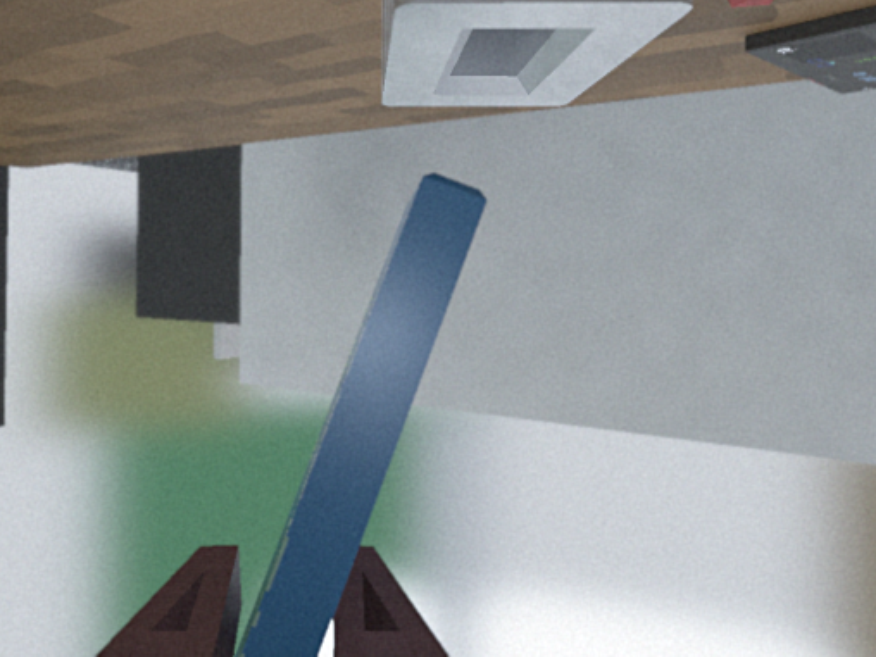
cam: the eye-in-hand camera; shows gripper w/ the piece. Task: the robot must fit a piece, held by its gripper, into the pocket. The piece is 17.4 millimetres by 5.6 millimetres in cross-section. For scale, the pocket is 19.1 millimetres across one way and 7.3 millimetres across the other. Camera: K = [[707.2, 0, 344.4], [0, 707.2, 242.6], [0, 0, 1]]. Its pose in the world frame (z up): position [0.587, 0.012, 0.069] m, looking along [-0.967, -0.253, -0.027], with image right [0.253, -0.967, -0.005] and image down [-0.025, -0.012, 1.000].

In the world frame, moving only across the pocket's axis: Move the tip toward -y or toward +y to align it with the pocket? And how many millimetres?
5.4 mm -y

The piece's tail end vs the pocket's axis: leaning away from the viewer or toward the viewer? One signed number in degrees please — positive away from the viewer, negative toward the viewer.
-8

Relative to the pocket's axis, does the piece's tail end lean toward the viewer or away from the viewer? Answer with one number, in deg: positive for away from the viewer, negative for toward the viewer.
-8

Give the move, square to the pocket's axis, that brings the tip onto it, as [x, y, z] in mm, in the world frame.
[1.0, -5.4, 0.0]

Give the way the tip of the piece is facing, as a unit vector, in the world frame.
[0.03, -0.36, -0.93]

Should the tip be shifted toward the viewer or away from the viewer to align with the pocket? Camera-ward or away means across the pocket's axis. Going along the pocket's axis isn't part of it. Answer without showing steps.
away

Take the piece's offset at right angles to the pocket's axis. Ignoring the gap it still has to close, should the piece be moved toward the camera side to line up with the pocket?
No

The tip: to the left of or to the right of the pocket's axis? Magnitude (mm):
5.3 mm left

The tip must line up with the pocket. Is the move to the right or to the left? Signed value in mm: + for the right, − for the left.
5.3

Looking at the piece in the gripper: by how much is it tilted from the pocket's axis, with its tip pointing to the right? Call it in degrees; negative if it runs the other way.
20

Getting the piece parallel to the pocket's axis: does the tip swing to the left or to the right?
left
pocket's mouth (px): [500, 67]
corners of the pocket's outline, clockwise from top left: [479, 35], [569, 35], [516, 91], [449, 91]
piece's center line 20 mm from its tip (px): [368, 398]
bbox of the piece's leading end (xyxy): [415, 172, 480, 215]
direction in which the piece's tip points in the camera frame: [0.36, -0.93, 0.09]
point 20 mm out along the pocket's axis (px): [500, 278]
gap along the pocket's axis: 12.3 mm
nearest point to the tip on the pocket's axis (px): [500, 197]
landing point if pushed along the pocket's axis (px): [444, 65]
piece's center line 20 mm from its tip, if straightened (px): [443, 410]
